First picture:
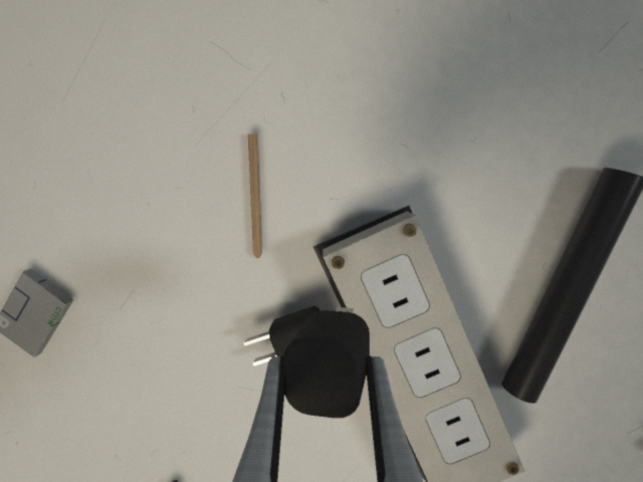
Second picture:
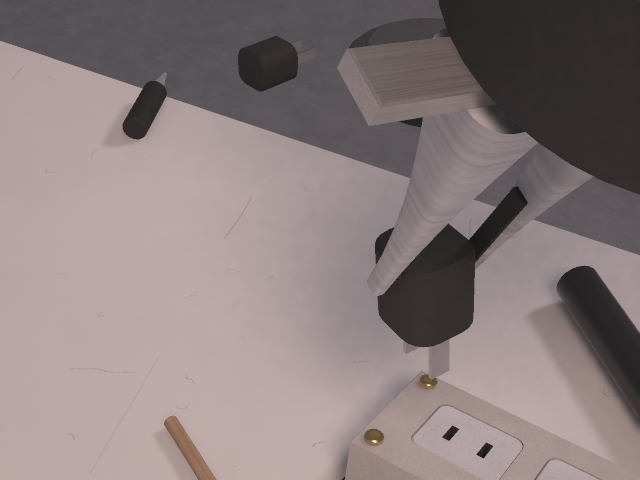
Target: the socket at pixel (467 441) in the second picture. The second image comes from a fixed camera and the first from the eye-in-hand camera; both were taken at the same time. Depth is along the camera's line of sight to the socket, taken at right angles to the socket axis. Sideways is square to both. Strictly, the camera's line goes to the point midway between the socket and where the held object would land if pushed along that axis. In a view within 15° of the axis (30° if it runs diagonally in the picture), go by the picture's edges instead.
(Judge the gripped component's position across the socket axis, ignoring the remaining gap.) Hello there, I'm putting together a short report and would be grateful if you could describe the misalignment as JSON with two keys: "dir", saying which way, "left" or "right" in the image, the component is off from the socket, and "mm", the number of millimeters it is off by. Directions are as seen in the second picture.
{"dir": "left", "mm": 18}
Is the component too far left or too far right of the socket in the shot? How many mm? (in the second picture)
Left, 18 mm
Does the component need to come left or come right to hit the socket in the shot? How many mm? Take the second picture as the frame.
Right, 18 mm
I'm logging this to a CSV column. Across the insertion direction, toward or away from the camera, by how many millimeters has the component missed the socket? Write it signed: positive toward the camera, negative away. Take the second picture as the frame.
20
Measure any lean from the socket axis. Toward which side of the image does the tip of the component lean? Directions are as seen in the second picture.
Right
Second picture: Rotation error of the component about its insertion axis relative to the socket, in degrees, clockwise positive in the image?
+25
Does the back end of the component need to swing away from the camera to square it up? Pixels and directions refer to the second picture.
Yes
